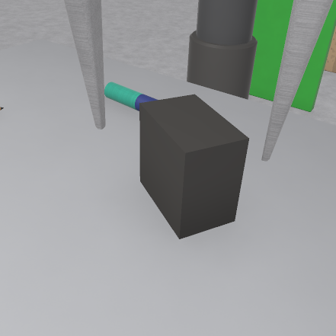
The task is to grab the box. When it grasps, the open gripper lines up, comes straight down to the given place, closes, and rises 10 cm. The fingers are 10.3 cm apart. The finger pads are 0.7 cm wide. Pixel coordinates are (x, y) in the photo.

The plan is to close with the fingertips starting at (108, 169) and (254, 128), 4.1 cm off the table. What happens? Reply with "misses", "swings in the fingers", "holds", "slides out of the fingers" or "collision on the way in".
holds
